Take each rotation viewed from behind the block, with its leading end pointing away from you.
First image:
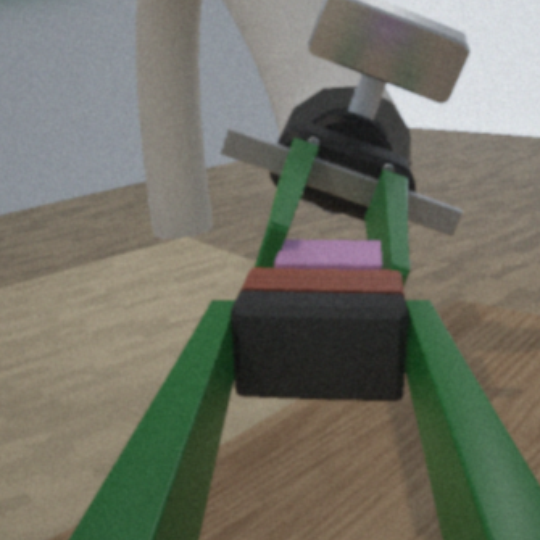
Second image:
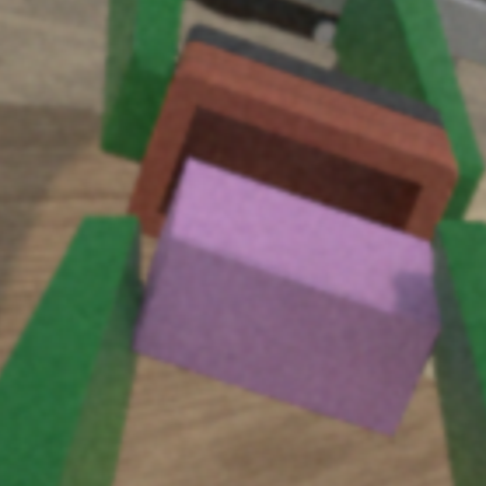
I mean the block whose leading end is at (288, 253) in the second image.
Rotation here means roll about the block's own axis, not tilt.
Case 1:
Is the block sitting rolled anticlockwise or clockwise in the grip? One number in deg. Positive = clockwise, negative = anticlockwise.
19

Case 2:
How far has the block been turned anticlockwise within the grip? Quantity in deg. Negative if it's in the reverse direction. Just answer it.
-19
